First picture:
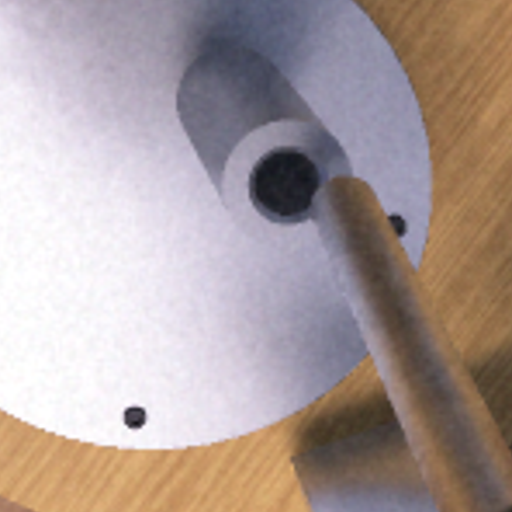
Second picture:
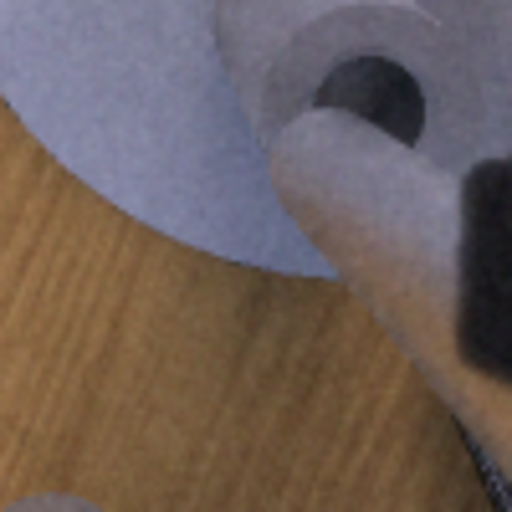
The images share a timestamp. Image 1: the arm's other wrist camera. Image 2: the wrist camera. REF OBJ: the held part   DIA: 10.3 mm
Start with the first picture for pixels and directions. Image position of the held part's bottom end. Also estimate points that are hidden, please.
[344, 207]
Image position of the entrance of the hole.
[289, 185]
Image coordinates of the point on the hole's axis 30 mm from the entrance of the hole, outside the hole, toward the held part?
[334, 253]
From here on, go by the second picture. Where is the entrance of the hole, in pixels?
[371, 115]
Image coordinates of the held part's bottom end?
[329, 169]
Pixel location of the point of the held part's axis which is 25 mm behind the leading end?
[379, 213]
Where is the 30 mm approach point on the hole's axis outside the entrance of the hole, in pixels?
[434, 203]
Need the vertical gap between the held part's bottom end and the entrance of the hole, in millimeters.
12.2
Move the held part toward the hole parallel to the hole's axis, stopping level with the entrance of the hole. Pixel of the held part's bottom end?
[310, 135]
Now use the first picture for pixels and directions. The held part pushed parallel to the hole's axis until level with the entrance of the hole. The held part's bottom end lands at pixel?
[325, 182]
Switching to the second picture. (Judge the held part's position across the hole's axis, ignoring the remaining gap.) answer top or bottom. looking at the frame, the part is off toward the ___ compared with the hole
bottom
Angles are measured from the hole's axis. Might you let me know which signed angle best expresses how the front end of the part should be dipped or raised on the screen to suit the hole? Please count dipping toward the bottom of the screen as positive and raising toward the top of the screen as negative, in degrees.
-7°
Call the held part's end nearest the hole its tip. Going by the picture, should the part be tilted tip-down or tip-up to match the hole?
tip-up
